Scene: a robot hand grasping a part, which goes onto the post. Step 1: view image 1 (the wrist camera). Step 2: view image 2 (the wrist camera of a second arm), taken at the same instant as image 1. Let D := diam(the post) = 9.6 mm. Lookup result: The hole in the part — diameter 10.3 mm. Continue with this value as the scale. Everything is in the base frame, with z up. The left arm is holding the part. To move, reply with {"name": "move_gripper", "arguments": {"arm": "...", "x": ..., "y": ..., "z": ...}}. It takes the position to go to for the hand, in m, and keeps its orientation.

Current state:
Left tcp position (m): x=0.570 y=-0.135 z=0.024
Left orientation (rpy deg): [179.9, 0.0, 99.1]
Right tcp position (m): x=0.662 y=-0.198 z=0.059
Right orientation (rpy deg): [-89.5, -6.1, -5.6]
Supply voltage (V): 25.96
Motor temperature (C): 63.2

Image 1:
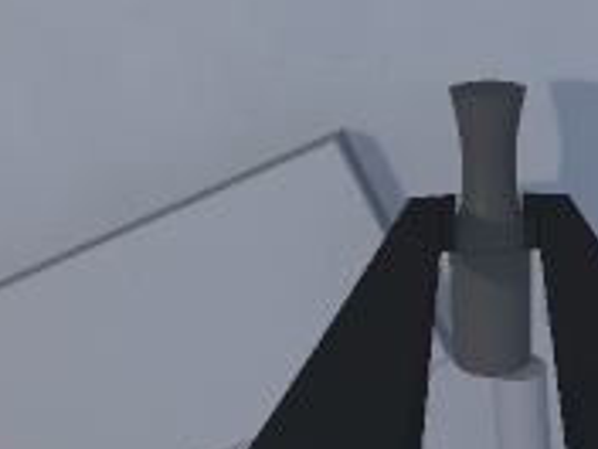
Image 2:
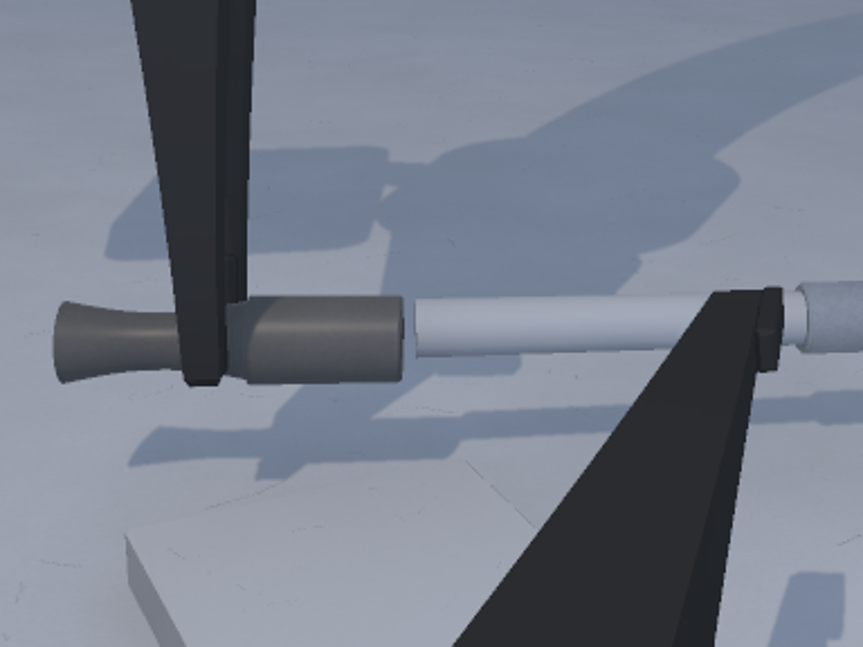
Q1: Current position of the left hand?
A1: x=0.570 y=-0.135 z=0.024
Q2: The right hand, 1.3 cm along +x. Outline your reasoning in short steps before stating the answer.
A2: Now at x=0.662 y=-0.198 z=0.059
Move by x=0.013 y=0.000 z=0.000
x: 0.662 + 0.013 = 0.675
y: -0.198 + 0.000 = -0.198
z: 0.059 + 0.000 = 0.059
Answer: {"name": "move_gripper", "arguments": {"arm": "right", "x": 0.675, "y": -0.198, "z": 0.059}}
